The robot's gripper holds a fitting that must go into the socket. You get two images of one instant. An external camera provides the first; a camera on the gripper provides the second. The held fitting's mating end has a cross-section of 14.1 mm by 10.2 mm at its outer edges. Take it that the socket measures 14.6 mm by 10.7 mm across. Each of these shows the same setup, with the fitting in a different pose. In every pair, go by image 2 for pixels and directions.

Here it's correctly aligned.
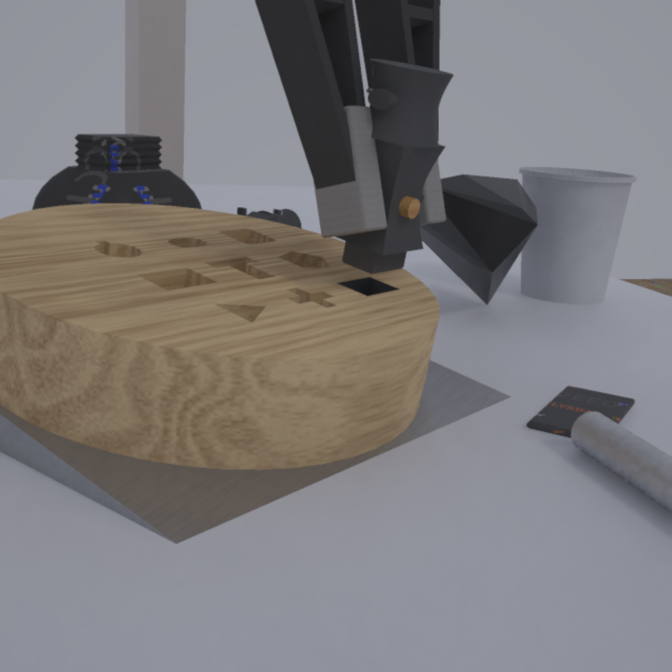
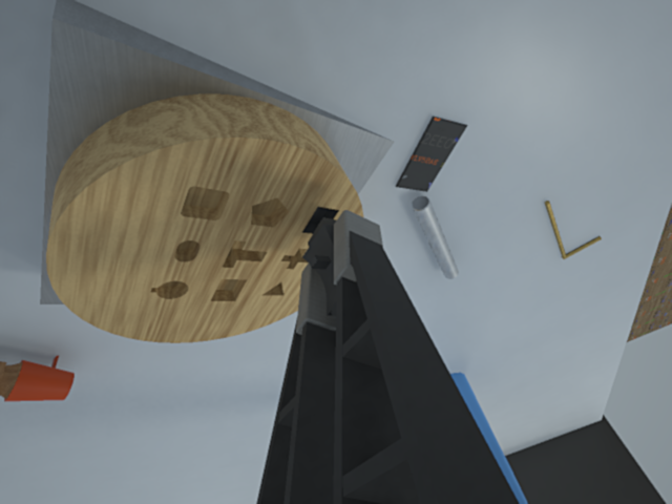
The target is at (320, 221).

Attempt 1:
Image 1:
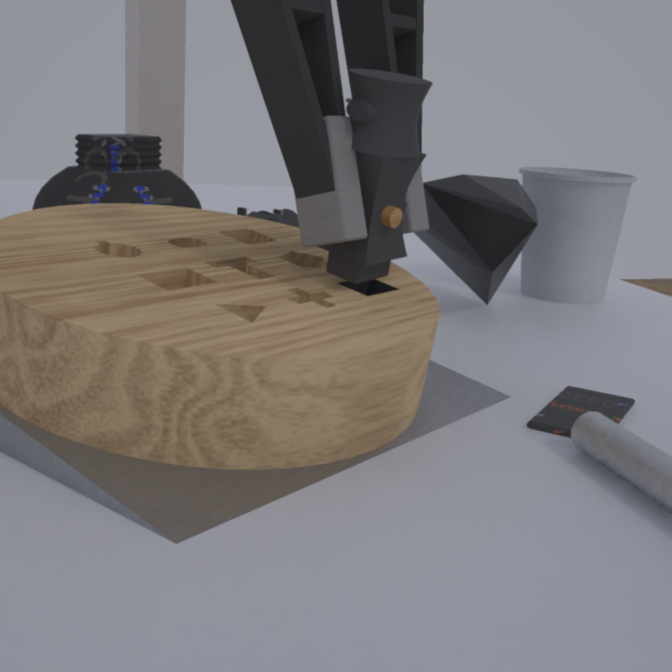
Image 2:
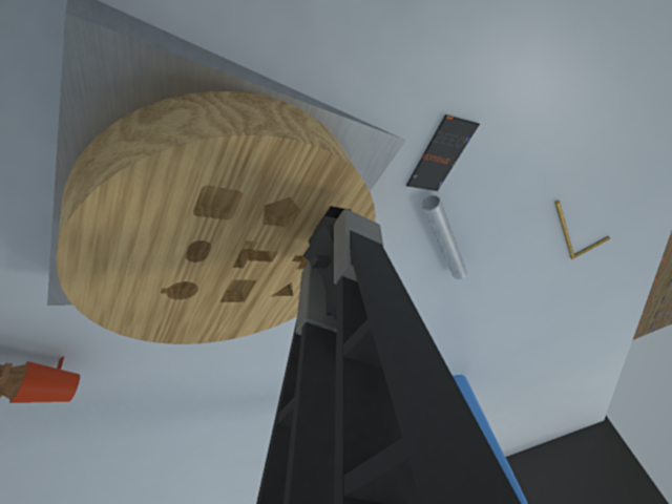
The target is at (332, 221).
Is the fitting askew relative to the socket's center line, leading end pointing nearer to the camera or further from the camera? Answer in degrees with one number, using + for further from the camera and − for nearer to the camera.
-1.4
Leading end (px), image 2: (326, 229)
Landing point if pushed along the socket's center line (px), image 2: (324, 224)
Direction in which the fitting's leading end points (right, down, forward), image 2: [-0.34, -0.76, 0.55]
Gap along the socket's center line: 3 mm

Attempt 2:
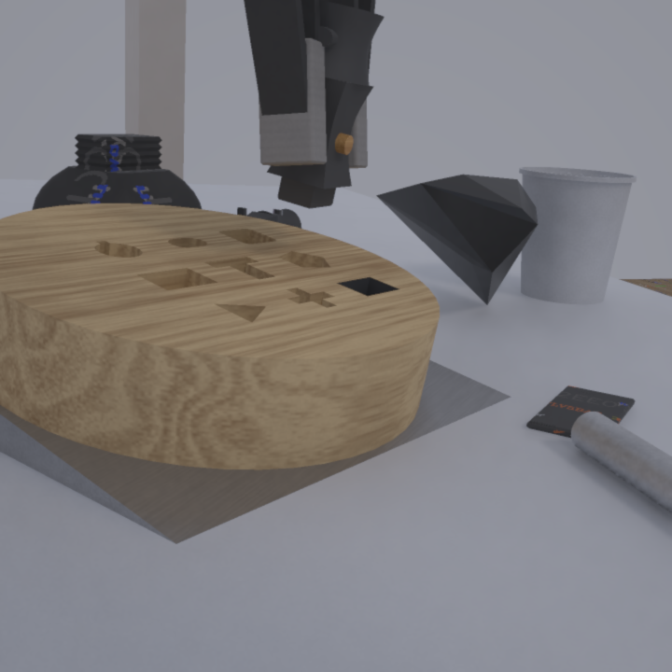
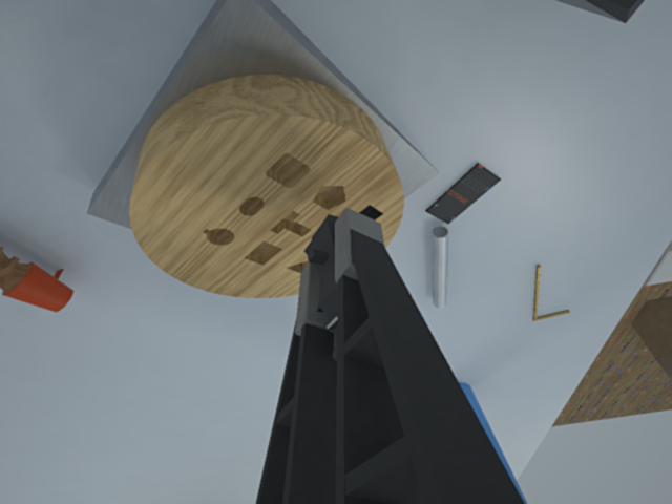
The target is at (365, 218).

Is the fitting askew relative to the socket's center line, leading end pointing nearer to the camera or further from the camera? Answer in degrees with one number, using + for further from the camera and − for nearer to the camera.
1.9

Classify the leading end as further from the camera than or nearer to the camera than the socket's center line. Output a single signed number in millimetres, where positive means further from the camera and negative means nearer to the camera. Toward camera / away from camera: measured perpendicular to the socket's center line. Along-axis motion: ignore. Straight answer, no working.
-19
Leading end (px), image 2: (330, 228)
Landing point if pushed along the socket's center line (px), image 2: (323, 199)
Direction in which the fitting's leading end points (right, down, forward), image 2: [-0.22, -0.76, 0.61]
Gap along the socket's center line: 16 mm

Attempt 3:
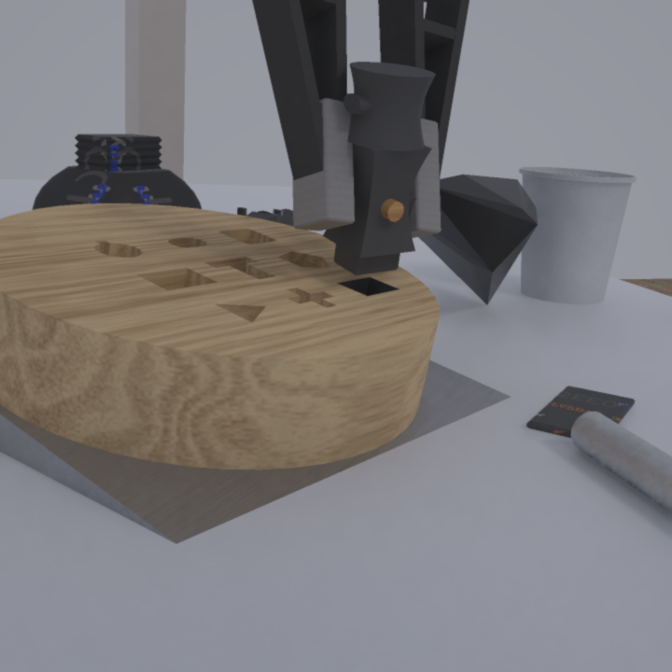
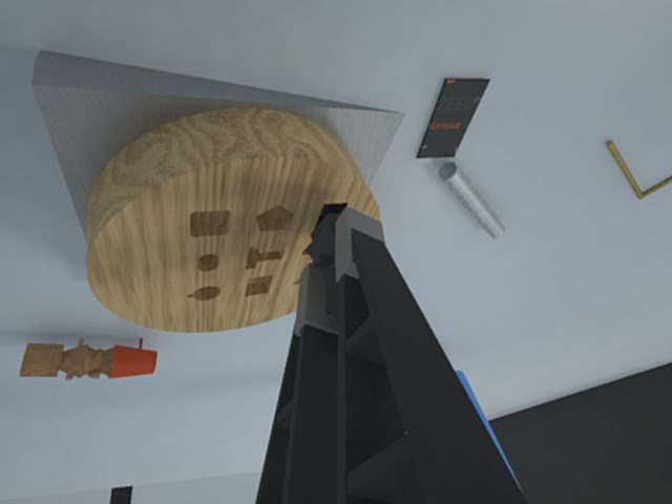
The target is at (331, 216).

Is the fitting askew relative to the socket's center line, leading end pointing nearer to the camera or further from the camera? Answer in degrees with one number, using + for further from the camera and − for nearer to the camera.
-4.5

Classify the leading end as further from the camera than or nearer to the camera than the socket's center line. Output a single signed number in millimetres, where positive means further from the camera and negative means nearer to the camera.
-2
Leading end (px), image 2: (329, 224)
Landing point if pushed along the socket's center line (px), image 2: (325, 215)
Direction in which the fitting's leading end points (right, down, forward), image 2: [-0.31, -0.85, 0.44]
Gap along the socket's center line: 5 mm

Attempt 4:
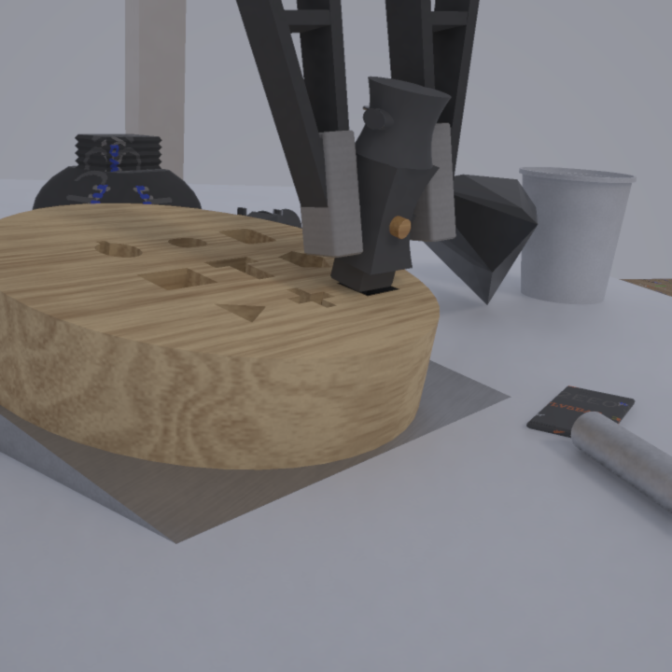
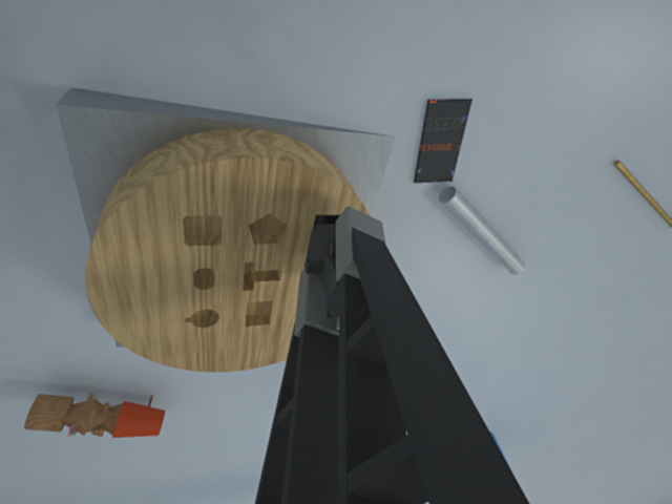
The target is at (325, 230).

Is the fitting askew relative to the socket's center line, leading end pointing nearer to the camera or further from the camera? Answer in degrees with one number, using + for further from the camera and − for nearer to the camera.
-1.3

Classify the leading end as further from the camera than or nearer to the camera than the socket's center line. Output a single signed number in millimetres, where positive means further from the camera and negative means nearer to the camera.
2
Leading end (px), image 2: (323, 238)
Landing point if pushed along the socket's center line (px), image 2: (322, 236)
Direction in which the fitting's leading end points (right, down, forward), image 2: [-0.34, -0.62, 0.71]
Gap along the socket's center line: 1 mm
